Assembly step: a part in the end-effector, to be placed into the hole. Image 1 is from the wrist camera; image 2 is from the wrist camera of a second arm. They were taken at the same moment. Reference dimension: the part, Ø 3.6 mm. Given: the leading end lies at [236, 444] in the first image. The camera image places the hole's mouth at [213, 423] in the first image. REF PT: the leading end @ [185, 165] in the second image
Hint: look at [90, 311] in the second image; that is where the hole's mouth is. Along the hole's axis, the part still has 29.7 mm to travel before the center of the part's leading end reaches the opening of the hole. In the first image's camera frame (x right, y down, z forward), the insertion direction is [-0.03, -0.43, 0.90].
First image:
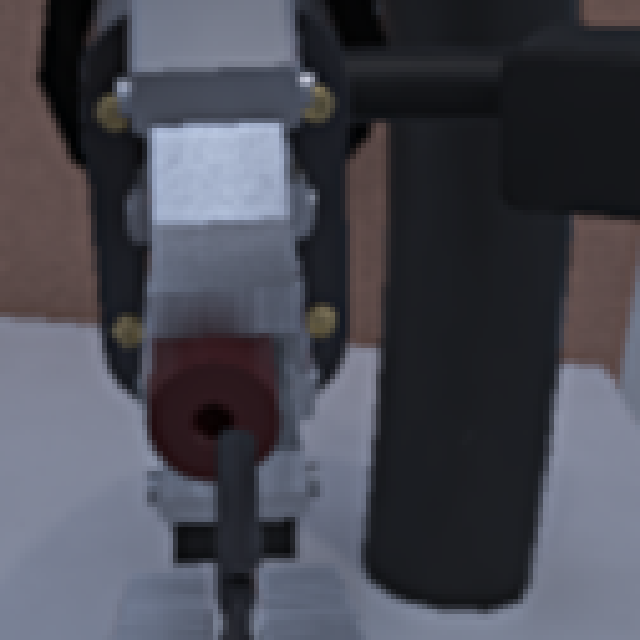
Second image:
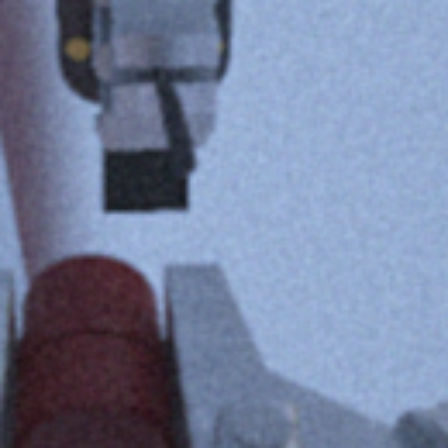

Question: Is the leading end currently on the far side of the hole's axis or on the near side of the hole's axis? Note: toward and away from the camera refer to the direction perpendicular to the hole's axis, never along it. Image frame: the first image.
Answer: Near side
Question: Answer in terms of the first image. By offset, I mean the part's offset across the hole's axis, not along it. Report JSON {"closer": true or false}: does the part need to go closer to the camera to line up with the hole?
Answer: {"closer": false}
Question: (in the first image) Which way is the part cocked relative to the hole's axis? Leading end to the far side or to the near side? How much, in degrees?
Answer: Near side, 1 deg
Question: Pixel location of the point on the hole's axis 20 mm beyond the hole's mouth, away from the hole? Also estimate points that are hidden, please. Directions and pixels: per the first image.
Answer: [216, 518]
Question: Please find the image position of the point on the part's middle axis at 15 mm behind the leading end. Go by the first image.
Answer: [238, 536]
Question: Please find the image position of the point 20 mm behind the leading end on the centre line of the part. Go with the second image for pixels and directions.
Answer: [170, 106]
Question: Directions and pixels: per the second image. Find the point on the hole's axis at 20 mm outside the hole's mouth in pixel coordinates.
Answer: [87, 219]
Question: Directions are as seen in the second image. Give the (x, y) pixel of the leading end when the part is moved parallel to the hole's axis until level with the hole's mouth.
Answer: [212, 290]
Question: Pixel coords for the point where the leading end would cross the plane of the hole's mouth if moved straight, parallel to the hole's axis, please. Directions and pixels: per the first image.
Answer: [229, 311]
